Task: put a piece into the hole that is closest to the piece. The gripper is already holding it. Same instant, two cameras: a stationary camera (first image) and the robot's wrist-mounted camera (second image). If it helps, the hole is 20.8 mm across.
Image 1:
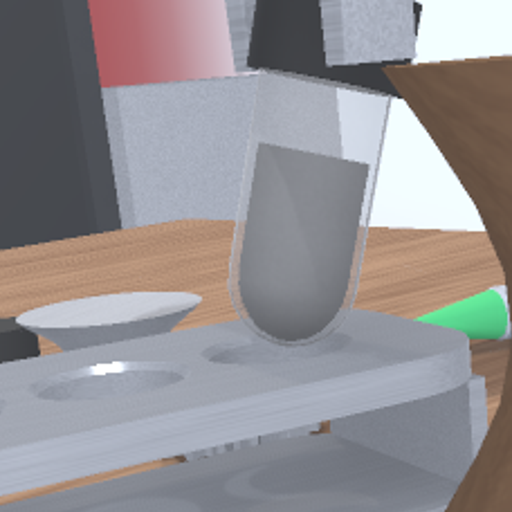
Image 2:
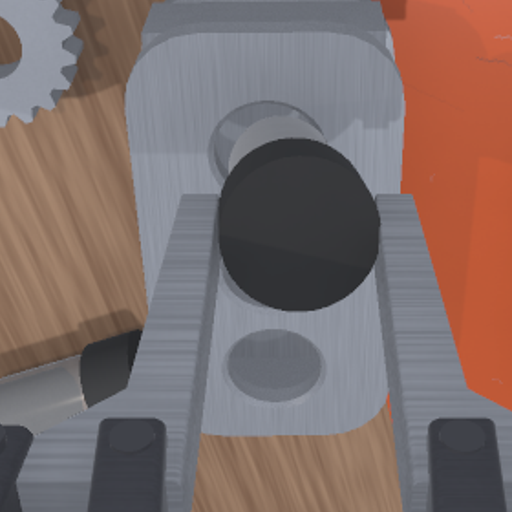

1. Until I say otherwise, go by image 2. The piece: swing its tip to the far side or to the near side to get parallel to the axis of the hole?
Near side

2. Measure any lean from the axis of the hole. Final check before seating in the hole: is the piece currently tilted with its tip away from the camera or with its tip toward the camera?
It is tilted with its tip 16° away from the camera.

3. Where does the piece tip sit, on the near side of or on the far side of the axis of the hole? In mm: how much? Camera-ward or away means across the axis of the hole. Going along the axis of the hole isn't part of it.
Near side, 0.1 mm

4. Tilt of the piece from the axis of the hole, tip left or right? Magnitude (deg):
Left, 4°

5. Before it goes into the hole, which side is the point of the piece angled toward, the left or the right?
It's angled toward the left.
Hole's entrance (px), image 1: [277, 346]
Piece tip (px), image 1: [282, 344]
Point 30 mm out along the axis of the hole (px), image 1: [253, 140]
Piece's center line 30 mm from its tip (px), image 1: [316, 139]
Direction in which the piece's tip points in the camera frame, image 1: [-0.19, 0.94, 0.27]
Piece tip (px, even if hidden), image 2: [278, 157]
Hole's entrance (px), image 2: [268, 156]
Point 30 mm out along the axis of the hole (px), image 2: [263, 241]
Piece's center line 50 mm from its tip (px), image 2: [300, 235]
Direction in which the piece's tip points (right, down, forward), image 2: [-0.08, -0.30, 0.95]
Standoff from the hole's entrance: 0.7 mm
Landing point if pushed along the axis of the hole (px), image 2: [278, 155]
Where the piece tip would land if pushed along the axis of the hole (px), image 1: [282, 348]

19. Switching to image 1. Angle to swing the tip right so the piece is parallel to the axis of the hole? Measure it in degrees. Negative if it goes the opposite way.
+16
